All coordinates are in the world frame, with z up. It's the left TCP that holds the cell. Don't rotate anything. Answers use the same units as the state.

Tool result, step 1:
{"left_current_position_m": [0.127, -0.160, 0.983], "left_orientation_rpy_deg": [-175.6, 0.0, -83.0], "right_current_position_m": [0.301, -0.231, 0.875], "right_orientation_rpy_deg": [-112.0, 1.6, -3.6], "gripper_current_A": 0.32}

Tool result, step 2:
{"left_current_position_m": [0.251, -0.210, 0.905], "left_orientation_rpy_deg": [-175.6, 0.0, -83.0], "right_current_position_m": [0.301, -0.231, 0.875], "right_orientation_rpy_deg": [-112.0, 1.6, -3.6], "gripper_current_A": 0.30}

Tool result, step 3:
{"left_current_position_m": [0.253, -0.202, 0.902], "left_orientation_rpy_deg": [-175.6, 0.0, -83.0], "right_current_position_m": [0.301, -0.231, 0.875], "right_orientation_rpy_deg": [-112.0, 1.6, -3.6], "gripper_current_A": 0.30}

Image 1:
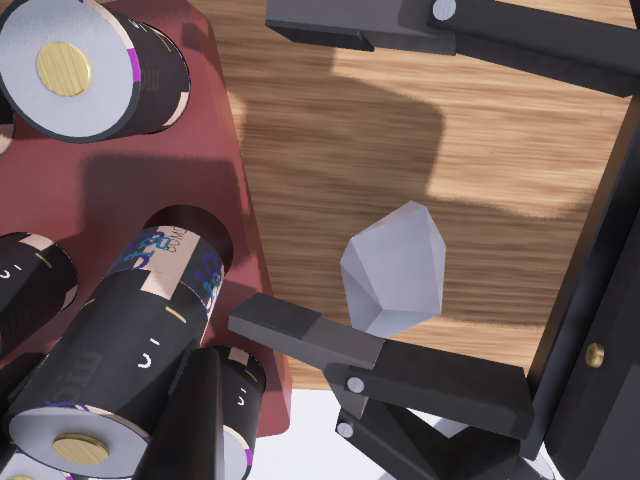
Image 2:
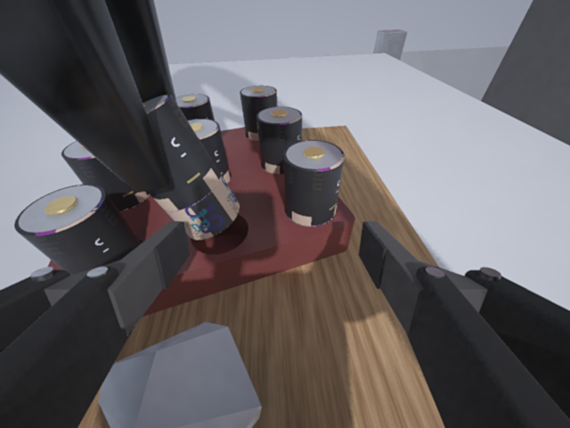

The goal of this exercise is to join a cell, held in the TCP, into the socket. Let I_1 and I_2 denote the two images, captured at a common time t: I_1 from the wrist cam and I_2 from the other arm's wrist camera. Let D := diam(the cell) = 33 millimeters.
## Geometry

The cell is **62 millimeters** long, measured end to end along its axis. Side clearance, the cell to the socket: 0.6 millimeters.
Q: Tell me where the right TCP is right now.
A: [0.301, -0.231, 0.875]
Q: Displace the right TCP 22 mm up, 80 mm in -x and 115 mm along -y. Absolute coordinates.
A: [0.221, -0.346, 0.897]
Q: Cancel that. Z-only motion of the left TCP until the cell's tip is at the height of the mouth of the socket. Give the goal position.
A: [0.253, -0.202, 0.890]
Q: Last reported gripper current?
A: 0.30 A
